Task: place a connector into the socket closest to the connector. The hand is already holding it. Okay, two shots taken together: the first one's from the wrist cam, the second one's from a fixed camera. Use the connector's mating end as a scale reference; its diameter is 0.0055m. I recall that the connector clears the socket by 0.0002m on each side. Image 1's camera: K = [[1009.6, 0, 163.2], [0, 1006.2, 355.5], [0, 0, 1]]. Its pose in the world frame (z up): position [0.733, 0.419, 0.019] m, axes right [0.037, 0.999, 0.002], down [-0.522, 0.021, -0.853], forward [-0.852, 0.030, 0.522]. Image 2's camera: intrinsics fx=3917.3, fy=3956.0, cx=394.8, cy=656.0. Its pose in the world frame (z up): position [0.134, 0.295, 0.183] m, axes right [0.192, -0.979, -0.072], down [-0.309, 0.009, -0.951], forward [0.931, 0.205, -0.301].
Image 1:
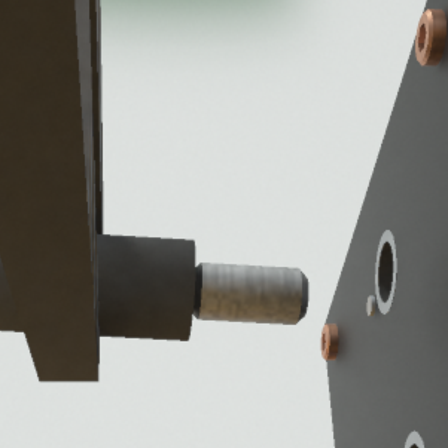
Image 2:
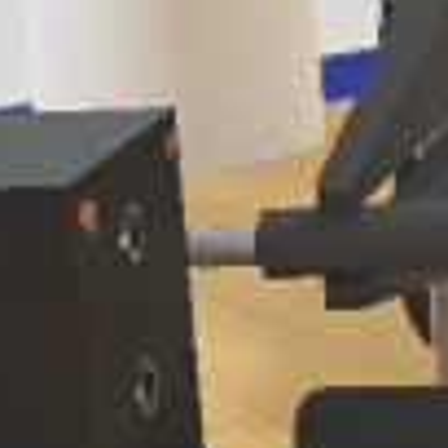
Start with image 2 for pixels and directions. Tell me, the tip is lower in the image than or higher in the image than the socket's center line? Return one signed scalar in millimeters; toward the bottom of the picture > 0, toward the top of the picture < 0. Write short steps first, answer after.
Tip at [187, 249], socket at [134, 232]
Gap along the axis ≈ 7.8 mm
Pushed straight in, it lands at [133, 250]
Its miss has a component of 17.9 px toward the bottom of the picture
Scale that way ≈ 7.27 px/mm
Offset = 17.9 / 7.27 = 2.5 mm
Answer: 2.5
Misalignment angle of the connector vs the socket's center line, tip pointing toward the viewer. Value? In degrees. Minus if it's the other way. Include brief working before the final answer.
If it were straight, the connector would be seen about 75° from end-on
It's seen about 77° from end-on
Its back end leans 77 - 75 = 2° away from the viewer, so its tip points toward the viewer
Answer: 2
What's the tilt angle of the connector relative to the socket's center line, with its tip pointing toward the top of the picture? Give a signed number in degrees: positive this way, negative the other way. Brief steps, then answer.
Tip at [187, 249]
30 mm back along its center line: [399, 237]
If it were straight, that would be at [398, 242]
The difference has a component of 4.8 px toward the top of the picture
At about 7.37 px/mm, that's 4.8 / 7.37 = 0.7 mm
Its back end leans asin(0.7 / 30) = 1° that way, so its tip points toward the bottom of the picture
Answer: -1
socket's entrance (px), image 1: [385, 272]
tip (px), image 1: [304, 297]
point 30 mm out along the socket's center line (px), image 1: [73, 264]
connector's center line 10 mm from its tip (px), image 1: [201, 291]
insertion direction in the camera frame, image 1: [1.00, 0.02, 0.03]
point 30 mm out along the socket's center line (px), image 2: [343, 225]
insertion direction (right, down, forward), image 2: [-0.98, 0.01, 0.21]
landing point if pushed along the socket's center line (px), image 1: [385, 298]
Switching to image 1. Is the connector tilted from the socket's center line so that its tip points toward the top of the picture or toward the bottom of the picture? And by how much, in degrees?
2° down
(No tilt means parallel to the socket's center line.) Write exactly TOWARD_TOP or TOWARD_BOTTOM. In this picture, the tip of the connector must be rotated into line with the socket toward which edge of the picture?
TOWARD_TOP
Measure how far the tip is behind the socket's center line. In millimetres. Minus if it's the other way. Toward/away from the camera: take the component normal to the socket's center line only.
-0.3
